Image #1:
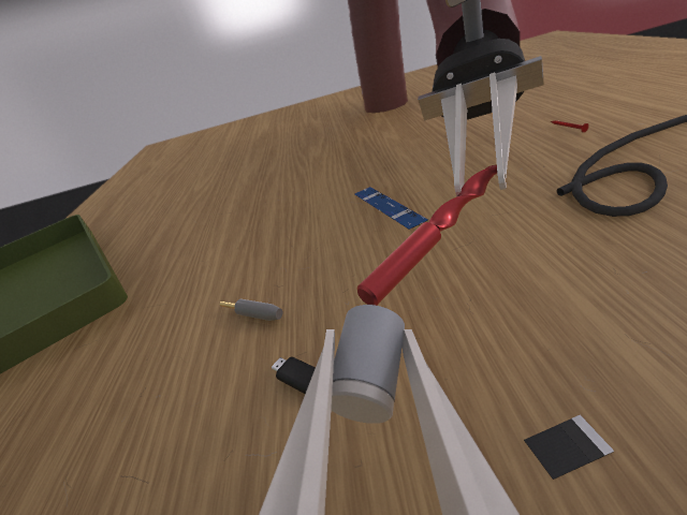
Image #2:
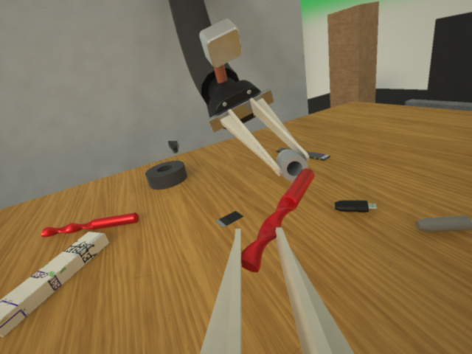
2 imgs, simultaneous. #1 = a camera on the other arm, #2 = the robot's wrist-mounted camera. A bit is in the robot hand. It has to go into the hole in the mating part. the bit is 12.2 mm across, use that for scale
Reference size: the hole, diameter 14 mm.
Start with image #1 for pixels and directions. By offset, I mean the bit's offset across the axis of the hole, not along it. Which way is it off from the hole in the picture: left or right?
Left
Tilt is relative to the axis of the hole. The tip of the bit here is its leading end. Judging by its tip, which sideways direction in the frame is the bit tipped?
Left
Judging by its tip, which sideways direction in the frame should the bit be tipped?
Right
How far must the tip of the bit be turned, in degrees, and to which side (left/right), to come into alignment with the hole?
28.5 degrees, right
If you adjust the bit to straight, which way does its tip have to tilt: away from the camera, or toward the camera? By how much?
Toward the camera, 6.0 degrees
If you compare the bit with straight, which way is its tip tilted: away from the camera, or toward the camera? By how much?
Away from the camera, 6.0 degrees
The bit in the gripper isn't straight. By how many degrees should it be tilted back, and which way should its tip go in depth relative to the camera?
6.0°, tip toward the camera
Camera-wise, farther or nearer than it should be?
Farther
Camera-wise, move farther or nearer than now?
Nearer
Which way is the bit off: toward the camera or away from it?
Away from the camera, 5.3 mm.
